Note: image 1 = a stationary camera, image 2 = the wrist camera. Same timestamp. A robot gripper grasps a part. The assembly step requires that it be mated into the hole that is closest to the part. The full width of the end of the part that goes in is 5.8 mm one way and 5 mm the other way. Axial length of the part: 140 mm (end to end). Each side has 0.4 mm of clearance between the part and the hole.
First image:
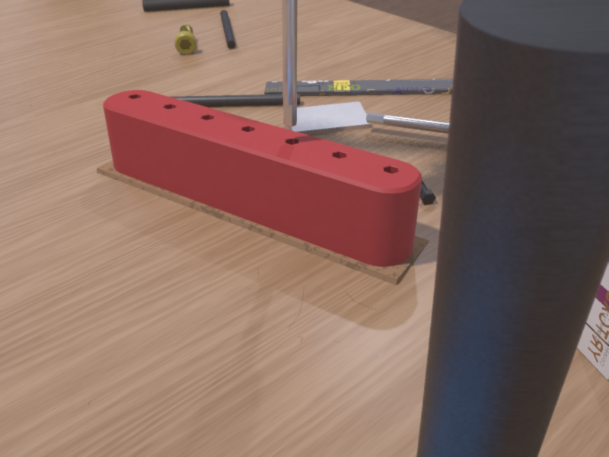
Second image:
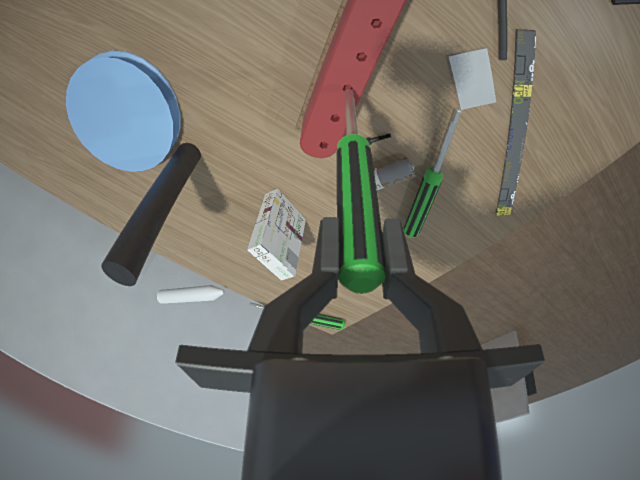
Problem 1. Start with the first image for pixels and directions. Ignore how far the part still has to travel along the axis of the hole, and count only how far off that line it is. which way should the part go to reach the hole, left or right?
right
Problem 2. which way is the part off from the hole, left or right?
left
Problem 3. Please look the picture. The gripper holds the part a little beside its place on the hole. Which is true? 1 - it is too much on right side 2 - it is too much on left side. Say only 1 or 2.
2
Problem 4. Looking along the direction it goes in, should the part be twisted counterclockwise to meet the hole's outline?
No.
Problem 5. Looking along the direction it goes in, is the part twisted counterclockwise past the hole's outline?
Yes.
